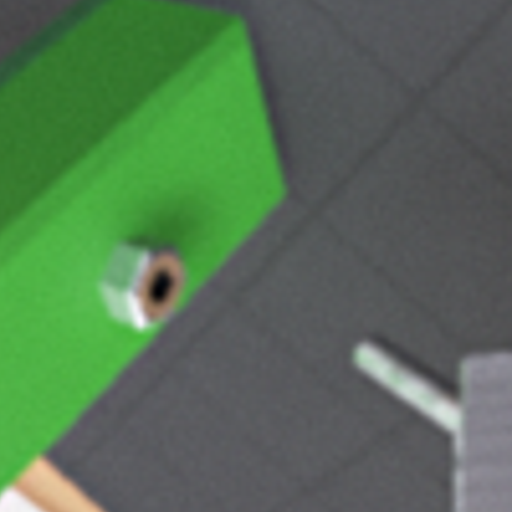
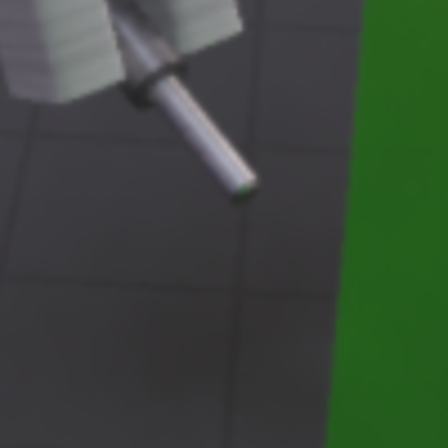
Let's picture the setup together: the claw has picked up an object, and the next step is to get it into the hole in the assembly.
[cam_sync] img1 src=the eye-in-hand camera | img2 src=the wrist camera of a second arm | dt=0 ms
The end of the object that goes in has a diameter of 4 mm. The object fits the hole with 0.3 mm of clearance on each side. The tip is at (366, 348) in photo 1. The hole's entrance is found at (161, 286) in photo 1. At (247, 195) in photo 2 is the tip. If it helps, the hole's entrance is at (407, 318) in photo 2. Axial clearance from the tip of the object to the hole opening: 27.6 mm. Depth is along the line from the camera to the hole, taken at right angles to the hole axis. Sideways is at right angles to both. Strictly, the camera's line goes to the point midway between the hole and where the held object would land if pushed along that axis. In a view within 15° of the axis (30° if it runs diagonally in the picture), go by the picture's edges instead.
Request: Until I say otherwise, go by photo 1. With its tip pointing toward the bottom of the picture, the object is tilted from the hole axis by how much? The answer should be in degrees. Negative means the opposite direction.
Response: -14
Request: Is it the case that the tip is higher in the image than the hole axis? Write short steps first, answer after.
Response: Tip at (366, 348), hole at (161, 286)
Gap along the axis ≈ 27.6 mm
Pushed straight in, it lands at (167, 280)
Its miss has a component of 7.7 px toward the top of the picture
Scale that way ≈ 8.47 px/mm
Offset = 7.7 / 8.47 = 0.9 mm
=> Yes
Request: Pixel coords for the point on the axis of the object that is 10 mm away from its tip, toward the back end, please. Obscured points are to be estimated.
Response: (429, 391)
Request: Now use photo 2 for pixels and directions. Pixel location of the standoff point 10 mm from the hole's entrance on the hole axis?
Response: (347, 268)
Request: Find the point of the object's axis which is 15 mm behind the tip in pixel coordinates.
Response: (174, 103)
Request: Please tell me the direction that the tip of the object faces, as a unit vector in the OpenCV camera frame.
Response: [0.57, 0.72, -0.40]
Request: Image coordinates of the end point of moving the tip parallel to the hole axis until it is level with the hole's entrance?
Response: (407, 326)
